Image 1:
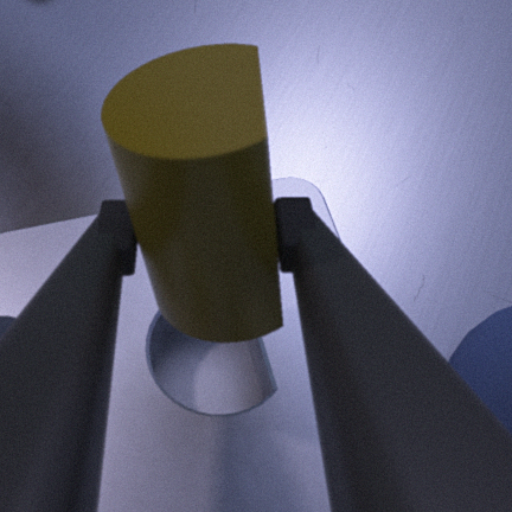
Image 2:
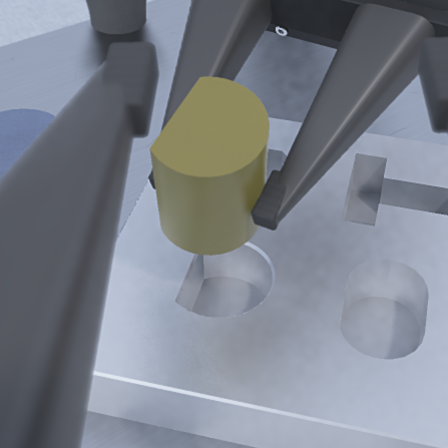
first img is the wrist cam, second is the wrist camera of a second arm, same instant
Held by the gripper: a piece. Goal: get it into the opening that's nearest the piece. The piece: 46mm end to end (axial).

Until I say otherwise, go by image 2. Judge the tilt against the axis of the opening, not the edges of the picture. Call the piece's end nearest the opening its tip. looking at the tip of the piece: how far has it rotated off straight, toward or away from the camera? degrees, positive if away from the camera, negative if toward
+17°
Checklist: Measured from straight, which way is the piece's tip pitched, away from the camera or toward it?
The tip is pitched 17° away from the camera.
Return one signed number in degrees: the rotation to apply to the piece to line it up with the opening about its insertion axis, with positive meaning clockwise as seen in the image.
-12
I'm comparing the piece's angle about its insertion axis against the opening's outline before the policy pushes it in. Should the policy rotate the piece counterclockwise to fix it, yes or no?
Yes.
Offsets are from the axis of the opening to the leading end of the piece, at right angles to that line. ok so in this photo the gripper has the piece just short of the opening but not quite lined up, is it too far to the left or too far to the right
too far to the left
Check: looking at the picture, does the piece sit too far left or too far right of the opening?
Too far left
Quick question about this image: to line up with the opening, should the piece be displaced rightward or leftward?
It should be displaced rightward.
